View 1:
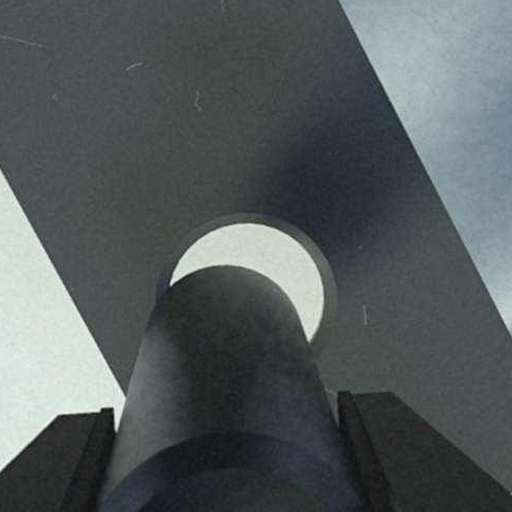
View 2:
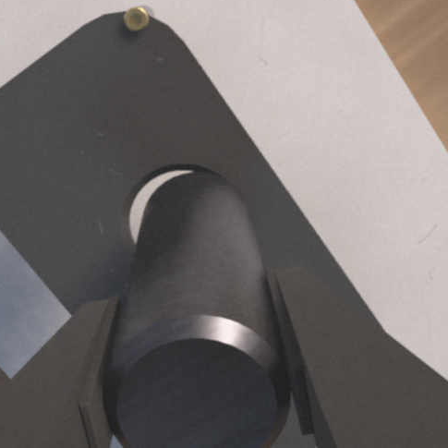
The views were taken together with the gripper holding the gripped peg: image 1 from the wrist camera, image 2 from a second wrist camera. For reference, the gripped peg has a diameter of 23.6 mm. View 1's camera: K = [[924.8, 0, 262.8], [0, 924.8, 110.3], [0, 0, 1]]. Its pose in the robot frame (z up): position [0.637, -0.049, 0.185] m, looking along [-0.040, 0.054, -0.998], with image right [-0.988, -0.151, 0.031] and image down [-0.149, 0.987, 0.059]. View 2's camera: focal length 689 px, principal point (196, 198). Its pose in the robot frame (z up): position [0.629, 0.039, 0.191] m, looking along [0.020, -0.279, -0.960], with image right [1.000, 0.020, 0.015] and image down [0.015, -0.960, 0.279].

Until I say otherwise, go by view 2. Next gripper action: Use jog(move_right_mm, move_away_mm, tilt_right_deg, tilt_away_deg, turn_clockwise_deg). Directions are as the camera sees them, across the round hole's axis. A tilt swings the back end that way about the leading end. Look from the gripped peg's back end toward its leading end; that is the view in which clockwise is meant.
jog(-3.1, 3.5, 1, -1, 0)
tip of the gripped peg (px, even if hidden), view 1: (224, 340)
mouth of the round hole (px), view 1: (246, 303)
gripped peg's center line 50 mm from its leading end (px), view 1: (228, 489)
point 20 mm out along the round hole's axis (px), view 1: (248, 342)
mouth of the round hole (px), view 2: (183, 224)
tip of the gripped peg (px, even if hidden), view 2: (197, 221)
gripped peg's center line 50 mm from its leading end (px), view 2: (196, 336)
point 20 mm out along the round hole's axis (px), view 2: (182, 256)
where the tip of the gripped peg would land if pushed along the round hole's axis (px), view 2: (196, 209)
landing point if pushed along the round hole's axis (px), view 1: (224, 323)
